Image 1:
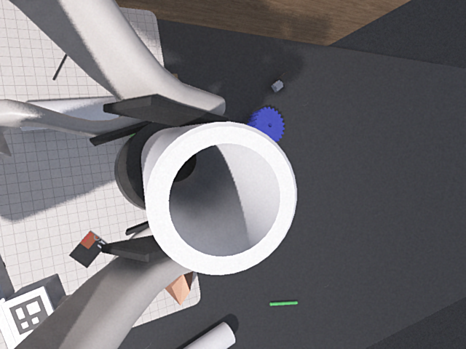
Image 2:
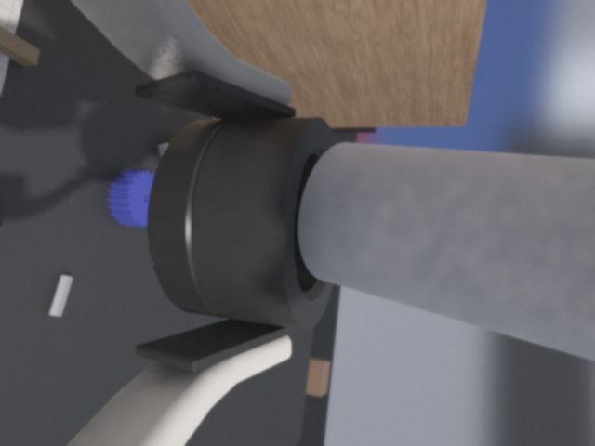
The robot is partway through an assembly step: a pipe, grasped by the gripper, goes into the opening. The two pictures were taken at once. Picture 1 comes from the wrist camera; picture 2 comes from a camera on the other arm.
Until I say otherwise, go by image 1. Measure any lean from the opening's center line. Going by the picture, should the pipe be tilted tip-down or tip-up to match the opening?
tip-down
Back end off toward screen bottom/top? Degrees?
Toward screen bottom, 7°
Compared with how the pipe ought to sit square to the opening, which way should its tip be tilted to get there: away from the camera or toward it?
Toward it
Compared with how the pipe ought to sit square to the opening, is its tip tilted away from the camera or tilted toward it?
Away from the camera
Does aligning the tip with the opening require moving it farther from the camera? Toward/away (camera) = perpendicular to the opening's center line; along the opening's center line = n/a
Yes
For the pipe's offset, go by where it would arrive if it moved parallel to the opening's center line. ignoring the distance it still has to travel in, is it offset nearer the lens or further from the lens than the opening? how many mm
nearer the lens, 1.1 mm
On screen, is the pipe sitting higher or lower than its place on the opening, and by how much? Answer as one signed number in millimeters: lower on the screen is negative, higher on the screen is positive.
+2.5 mm
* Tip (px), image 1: [173, 159]
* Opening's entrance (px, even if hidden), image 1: [173, 165]
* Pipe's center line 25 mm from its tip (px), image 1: [180, 164]
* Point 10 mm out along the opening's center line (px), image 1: [182, 162]
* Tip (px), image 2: [340, 212]
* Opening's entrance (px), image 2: [319, 223]
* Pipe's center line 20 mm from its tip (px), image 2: [438, 230]
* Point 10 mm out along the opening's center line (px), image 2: [367, 226]
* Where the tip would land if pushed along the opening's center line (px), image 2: [318, 211]
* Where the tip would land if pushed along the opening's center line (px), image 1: [170, 160]
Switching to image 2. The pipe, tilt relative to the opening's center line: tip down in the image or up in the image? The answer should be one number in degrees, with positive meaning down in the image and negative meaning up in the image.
-7
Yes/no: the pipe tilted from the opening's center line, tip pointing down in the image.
No
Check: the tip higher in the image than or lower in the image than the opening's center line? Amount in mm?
2.4 mm higher
